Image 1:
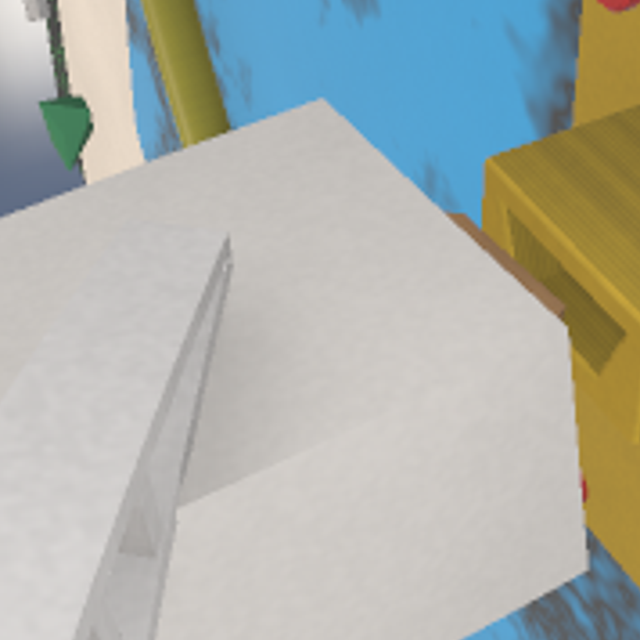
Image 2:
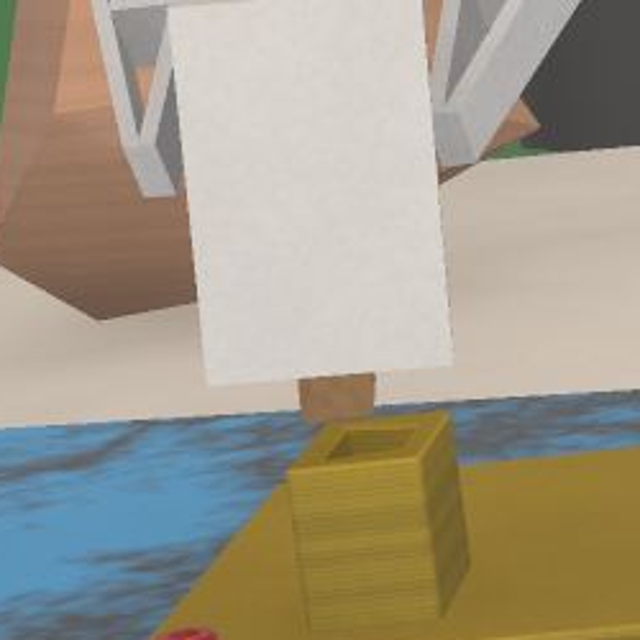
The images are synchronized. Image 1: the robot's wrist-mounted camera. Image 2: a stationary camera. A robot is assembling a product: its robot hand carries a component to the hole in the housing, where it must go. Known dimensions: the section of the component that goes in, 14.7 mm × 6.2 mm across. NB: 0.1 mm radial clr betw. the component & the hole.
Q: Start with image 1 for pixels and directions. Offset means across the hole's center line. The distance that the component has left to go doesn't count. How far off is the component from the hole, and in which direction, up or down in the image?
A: 1.7 mm up

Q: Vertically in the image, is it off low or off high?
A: High

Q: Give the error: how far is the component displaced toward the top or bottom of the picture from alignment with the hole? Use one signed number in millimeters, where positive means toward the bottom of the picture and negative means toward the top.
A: -1.7 mm

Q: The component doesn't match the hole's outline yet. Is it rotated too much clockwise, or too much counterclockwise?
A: It's rotated too much counterclockwise.

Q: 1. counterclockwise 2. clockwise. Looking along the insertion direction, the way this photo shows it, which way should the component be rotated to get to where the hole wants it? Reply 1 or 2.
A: 2

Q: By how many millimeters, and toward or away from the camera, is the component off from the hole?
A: 1.2 mm toward the camera.

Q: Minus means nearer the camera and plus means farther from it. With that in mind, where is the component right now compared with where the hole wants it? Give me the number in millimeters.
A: -1.2 mm

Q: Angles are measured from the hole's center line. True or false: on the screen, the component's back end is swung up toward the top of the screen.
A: False

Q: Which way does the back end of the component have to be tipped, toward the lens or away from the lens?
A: Toward the lens

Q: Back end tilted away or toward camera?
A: away

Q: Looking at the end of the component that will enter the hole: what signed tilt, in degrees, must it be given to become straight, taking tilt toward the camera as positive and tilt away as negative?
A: -2°
